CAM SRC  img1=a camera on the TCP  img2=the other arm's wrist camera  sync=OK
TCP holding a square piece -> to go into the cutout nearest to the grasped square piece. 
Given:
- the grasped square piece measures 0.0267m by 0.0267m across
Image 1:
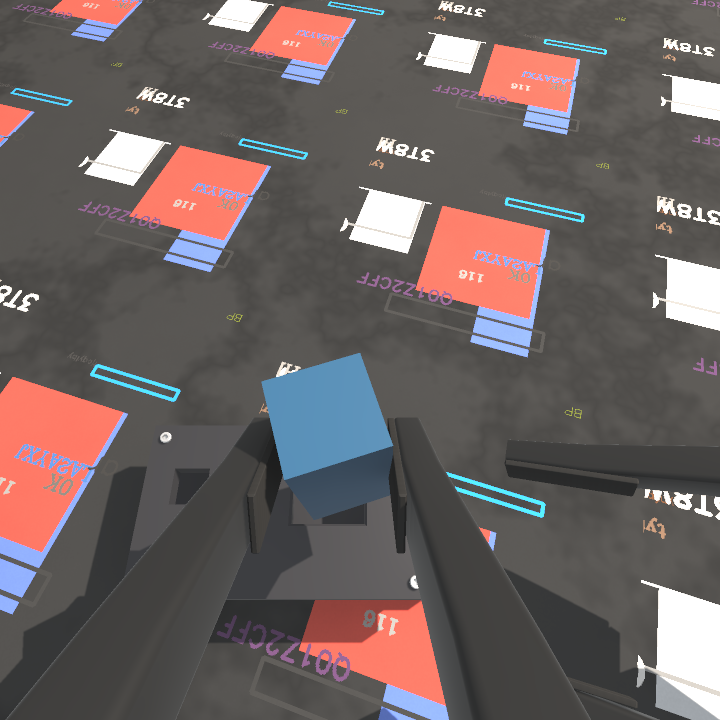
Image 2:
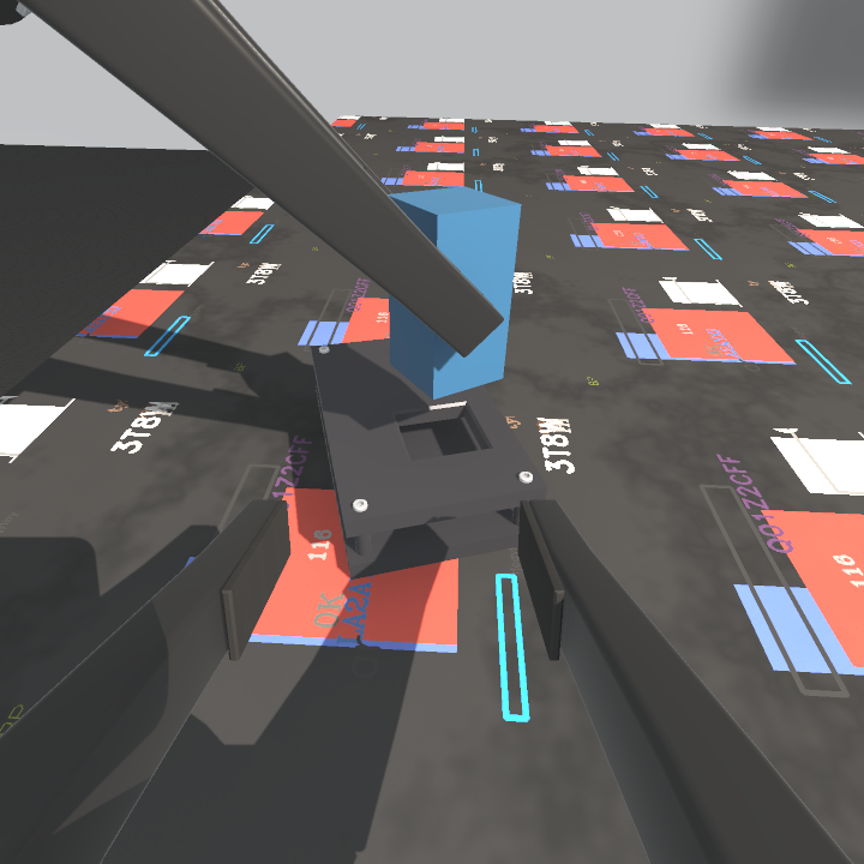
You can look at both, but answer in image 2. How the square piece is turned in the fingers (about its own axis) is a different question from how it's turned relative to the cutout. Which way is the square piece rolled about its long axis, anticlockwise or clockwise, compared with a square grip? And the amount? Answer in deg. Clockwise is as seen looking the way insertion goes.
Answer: 17 deg anticlockwise

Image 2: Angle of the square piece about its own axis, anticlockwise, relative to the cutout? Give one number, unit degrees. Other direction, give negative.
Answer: +17

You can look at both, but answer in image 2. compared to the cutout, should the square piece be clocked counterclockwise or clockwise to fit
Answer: clockwise

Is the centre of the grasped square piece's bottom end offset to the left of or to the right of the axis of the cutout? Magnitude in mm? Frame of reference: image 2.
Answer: 1.2 mm right

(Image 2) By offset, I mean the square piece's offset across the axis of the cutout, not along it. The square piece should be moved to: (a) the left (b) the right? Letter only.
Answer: a

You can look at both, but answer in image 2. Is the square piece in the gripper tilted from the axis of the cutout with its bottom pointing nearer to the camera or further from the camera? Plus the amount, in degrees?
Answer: 3 deg nearer

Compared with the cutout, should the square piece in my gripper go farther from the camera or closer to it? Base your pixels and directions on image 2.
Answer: It should go farther from the camera.
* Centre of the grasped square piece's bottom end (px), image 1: (341, 469)
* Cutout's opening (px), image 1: (328, 486)
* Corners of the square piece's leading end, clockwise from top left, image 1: (295, 446), (366, 424), (390, 495), (313, 520)
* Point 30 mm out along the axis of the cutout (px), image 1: (323, 466)
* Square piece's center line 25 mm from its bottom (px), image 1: (334, 447)
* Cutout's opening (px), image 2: (440, 429)
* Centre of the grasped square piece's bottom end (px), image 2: (445, 371)
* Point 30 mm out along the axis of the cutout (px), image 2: (442, 356)
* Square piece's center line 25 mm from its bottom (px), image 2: (448, 297)
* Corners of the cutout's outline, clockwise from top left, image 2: (394, 412), (465, 402), (489, 446), (411, 458)
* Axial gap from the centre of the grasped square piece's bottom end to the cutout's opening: 28.0 mm
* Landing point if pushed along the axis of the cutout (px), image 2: (443, 439)
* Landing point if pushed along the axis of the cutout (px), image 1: (343, 487)
